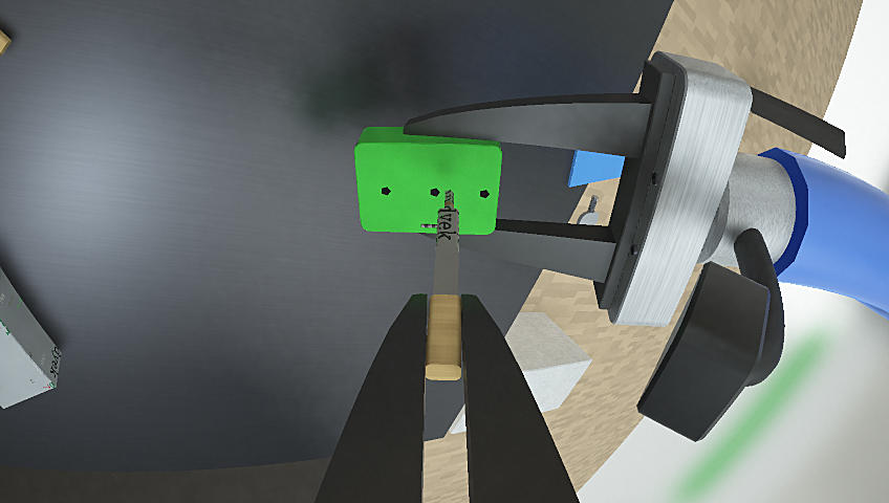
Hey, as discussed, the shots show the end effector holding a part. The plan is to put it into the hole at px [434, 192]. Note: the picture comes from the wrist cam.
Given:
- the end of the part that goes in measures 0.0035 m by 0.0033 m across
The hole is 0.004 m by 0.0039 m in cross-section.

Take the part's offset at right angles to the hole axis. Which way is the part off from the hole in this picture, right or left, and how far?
Right, 5.4 mm
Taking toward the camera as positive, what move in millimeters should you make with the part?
-6.0 mm
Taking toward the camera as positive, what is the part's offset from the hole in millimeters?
6.0 mm
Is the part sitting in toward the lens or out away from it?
in
